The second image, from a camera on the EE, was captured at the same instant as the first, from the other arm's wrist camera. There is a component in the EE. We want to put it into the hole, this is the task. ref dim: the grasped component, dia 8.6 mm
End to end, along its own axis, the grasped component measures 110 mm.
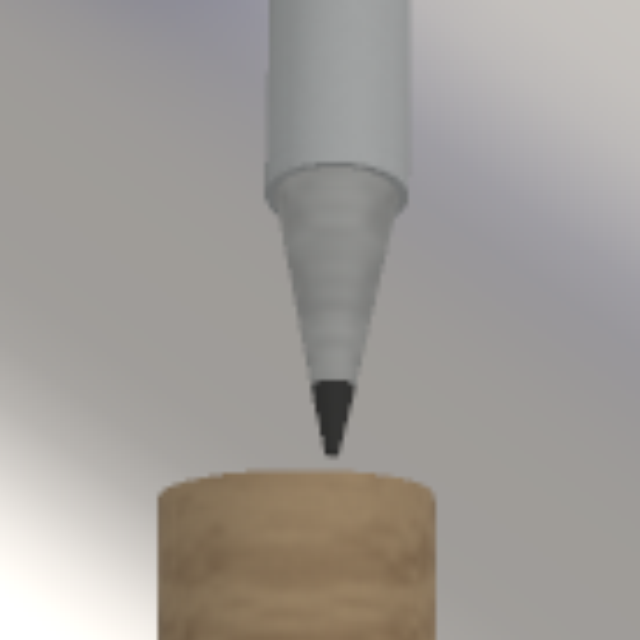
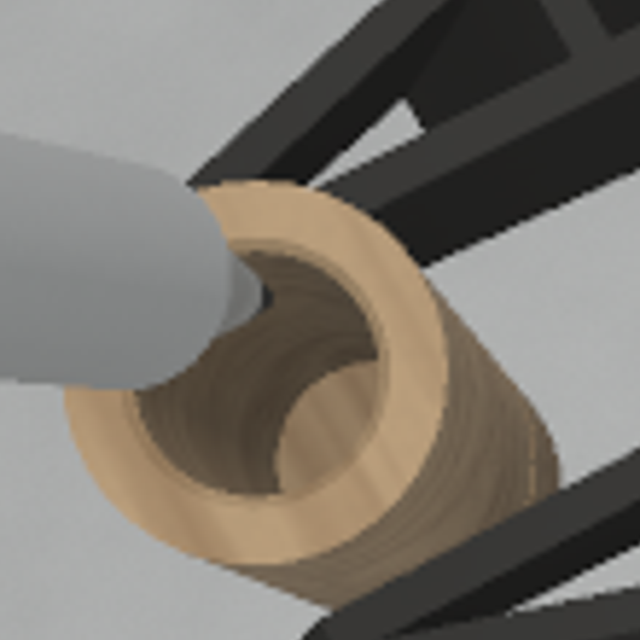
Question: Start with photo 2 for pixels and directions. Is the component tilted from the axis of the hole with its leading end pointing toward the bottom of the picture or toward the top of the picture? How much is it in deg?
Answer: up, 4°

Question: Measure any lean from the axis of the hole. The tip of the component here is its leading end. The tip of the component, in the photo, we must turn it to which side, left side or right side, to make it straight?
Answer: left

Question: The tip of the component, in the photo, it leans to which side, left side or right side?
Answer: right

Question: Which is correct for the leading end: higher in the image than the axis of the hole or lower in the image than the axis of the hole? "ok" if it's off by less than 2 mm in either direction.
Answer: higher
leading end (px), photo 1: [332, 453]
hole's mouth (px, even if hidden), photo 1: [296, 497]
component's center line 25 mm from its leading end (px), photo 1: [339, 69]
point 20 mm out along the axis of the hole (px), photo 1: [294, 164]
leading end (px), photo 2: [265, 299]
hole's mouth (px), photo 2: [254, 372]
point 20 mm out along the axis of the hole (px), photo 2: [173, 313]
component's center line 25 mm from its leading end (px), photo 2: [36, 263]
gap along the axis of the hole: 2 mm
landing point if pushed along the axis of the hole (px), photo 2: [272, 305]
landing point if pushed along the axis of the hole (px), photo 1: [332, 490]

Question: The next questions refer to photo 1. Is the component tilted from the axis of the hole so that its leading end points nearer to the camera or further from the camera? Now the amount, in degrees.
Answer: nearer, 11°

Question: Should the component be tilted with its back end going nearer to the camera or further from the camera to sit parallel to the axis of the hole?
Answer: nearer
